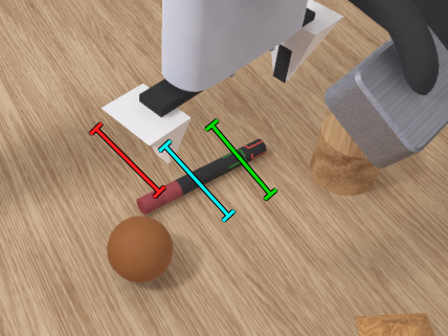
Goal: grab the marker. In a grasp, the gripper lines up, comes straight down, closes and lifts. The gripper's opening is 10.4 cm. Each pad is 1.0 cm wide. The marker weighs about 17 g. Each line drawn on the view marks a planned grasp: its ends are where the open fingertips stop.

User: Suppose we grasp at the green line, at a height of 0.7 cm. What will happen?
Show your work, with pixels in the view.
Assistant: Open fingertips: [211, 125] and [270, 194]
Way in: clear.
The fingers overlap it by 0.9 cm from their tips.
Width at the pads: 1.6 cm
Once gripped, the pads press on it head-on.
Weight: about 17 g
Center of mass: [203, 175], 4.3 cm horizontally from the middle of where it's gripped
The pads can hold that.
Answer: It's held firmly, and lifts cleanly.
